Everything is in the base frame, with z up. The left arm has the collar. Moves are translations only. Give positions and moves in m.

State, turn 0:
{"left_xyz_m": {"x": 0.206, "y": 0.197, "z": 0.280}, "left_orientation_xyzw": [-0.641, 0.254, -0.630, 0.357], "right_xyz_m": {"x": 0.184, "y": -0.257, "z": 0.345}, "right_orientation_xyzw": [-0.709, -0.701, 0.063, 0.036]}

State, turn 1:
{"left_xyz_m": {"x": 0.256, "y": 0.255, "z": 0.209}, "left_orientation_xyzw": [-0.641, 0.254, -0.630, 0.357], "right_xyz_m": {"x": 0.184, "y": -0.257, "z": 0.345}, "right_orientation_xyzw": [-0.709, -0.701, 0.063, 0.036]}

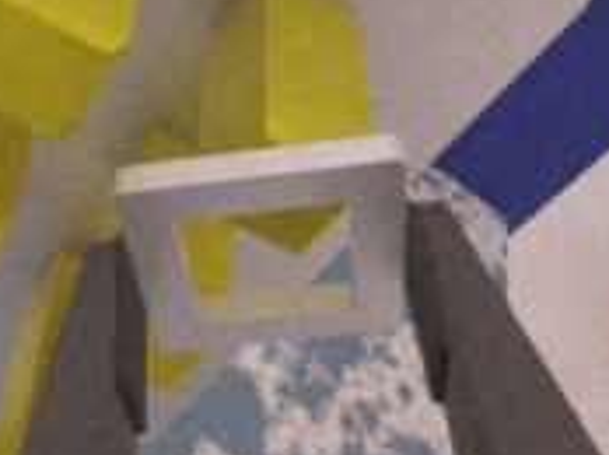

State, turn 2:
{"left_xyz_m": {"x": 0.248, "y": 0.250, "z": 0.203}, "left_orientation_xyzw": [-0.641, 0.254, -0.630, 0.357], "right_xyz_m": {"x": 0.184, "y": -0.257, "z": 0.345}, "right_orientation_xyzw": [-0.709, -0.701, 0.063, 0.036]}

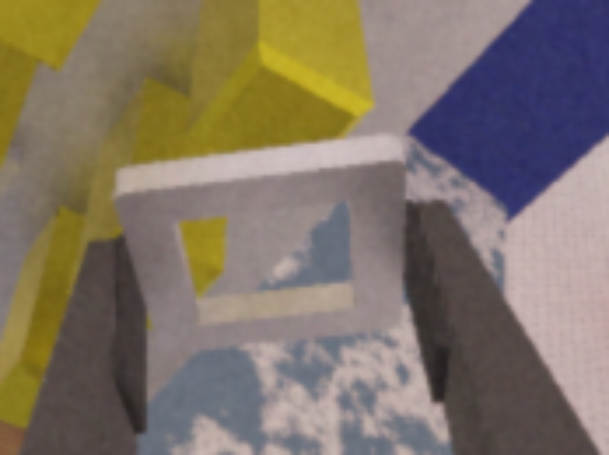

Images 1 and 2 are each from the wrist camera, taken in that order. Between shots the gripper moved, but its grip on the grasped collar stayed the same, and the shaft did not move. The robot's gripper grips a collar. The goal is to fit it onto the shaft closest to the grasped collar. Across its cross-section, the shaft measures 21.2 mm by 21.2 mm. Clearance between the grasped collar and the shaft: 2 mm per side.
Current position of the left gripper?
{"x": 0.248, "y": 0.250, "z": 0.203}
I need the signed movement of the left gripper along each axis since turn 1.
{"x": -0.008, "y": -0.005, "z": -0.006}
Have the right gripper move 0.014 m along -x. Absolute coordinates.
{"x": 0.170, "y": -0.257, "z": 0.345}
